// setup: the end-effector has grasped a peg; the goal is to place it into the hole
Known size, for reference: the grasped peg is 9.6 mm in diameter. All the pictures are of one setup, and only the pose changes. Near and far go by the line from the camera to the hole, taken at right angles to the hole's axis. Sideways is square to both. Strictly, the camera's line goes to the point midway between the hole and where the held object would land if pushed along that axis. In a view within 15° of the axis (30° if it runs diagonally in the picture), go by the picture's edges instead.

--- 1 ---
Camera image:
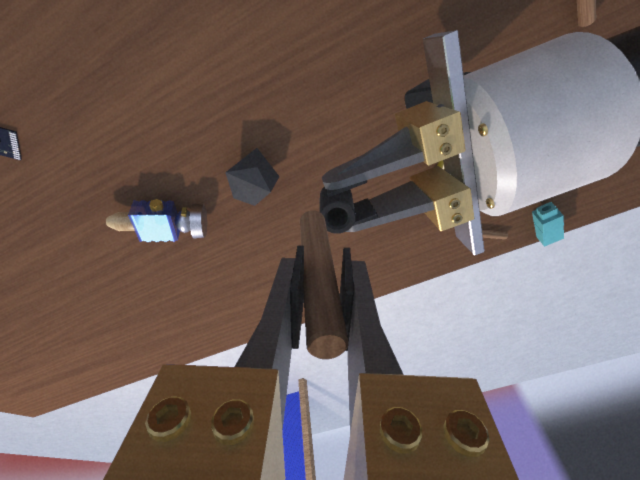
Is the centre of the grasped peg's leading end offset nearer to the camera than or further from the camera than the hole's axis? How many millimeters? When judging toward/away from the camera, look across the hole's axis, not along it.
Nearer, 10.9 mm
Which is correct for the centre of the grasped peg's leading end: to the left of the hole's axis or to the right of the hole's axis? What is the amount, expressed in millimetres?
Left, 10.5 mm

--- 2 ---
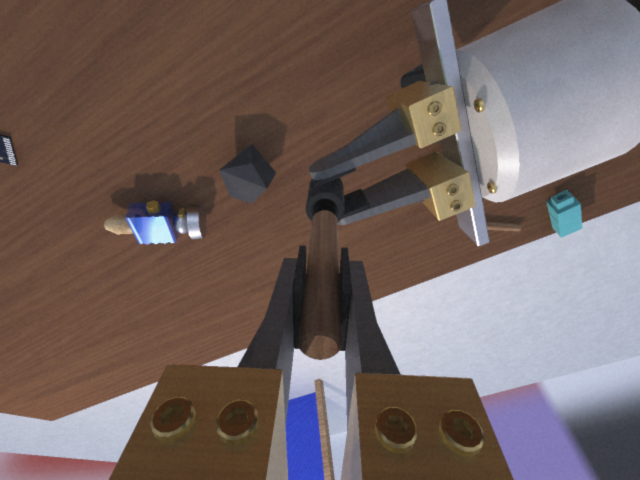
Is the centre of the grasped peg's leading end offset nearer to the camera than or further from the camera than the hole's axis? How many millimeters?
Nearer, 2.9 mm

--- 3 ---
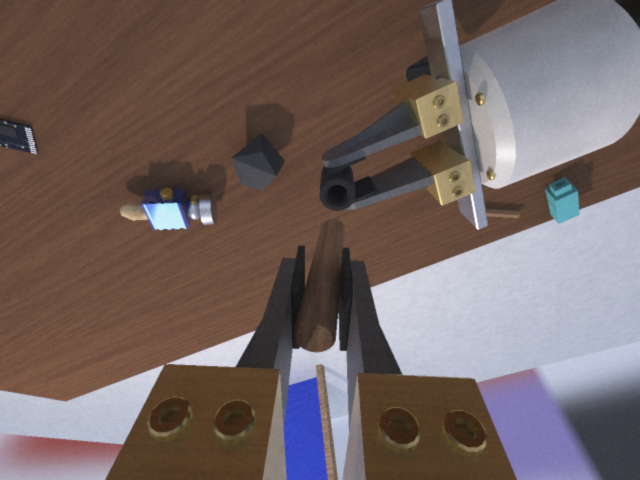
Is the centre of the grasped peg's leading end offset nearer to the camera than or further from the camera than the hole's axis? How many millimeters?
Nearer, 0.3 mm
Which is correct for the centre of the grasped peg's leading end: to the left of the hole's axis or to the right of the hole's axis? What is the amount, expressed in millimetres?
Left, 1.9 mm

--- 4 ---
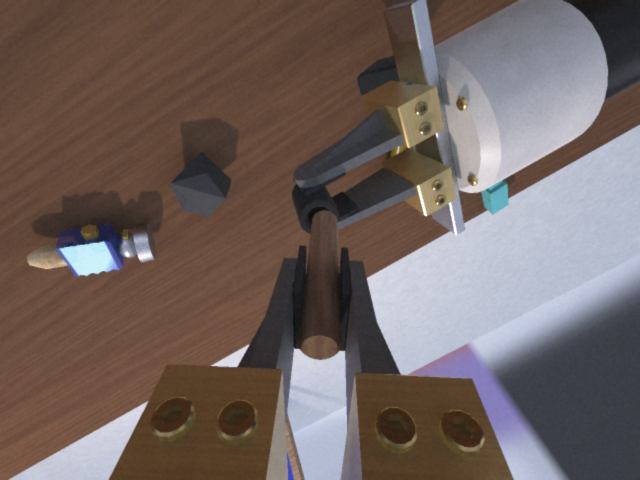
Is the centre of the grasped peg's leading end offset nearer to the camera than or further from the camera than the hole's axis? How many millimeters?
Nearer, 3.2 mm
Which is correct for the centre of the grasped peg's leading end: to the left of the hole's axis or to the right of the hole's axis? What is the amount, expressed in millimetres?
Right, 1.5 mm

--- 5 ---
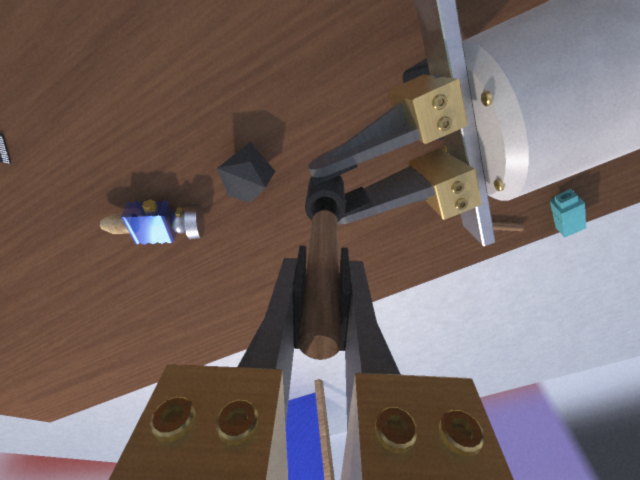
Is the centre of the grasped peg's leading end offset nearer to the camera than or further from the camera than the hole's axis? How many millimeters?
0.0 mm
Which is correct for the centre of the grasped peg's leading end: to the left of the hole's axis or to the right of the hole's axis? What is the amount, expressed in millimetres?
0.0 mm

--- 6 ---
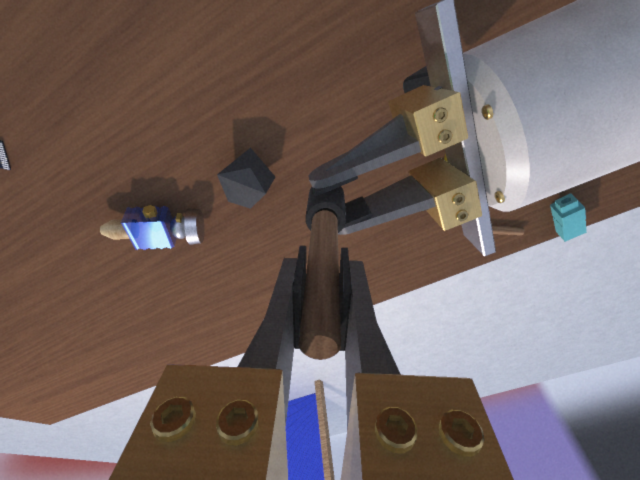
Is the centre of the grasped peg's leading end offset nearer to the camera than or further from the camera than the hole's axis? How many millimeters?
Nearer, 3.9 mm
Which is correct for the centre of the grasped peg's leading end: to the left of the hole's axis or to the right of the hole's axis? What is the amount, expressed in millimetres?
Left, 0.3 mm

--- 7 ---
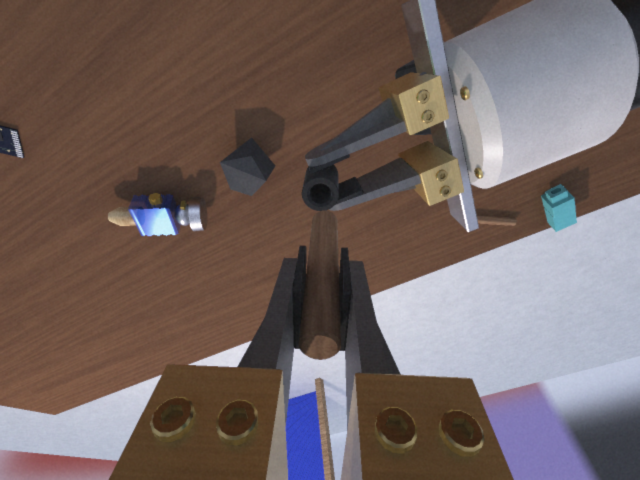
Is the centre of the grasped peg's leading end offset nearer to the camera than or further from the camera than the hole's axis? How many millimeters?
Nearer, 0.3 mm
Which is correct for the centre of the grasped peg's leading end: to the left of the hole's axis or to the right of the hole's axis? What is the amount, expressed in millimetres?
Right, 2.5 mm

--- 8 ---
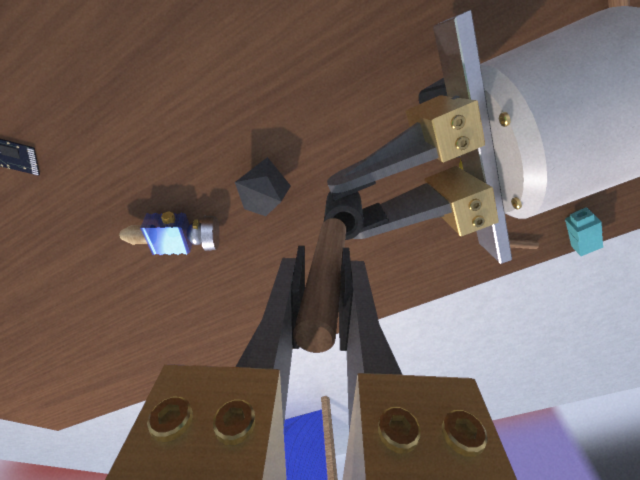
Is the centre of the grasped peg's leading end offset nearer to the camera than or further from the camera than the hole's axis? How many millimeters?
Nearer, 2.7 mm
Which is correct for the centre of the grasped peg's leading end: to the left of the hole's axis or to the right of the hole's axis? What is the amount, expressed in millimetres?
Left, 3.9 mm
